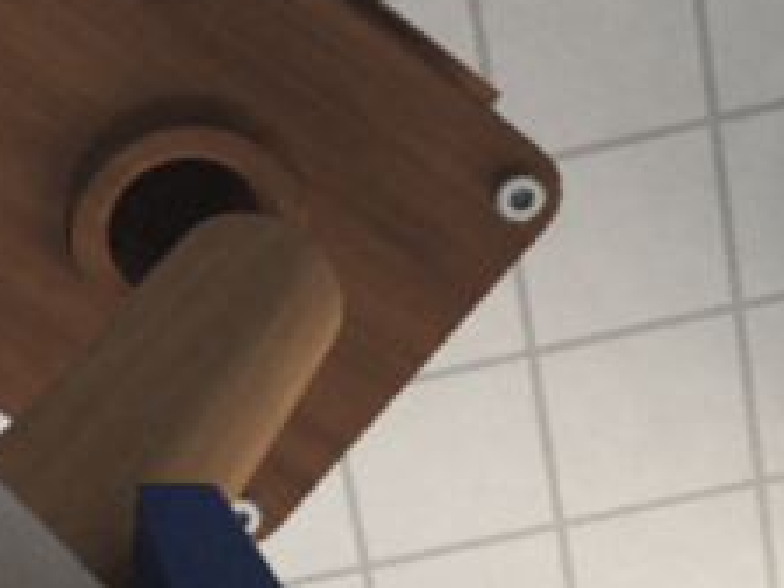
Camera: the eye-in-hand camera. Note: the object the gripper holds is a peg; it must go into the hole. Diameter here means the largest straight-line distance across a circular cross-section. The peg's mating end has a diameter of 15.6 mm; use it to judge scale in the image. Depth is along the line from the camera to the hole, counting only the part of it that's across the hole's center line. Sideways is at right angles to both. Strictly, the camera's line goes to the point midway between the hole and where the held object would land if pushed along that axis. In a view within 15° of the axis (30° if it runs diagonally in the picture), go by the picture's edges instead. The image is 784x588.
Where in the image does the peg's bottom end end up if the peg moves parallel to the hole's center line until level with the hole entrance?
[190, 187]
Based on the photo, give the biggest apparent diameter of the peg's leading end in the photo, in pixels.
182
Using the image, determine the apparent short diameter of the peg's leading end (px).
151
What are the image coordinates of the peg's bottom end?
[253, 294]
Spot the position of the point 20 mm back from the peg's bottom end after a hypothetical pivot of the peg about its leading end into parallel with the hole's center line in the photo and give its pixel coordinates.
[318, 407]
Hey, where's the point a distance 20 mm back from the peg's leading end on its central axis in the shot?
[180, 389]
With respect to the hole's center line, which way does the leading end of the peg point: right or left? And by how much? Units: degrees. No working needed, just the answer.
26° right
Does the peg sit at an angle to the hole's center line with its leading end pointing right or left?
Right
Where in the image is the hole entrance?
[188, 236]
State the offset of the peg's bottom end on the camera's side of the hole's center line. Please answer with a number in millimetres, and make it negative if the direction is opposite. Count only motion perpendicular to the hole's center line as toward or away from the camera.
+5
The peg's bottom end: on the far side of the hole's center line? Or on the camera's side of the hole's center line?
Camera's side
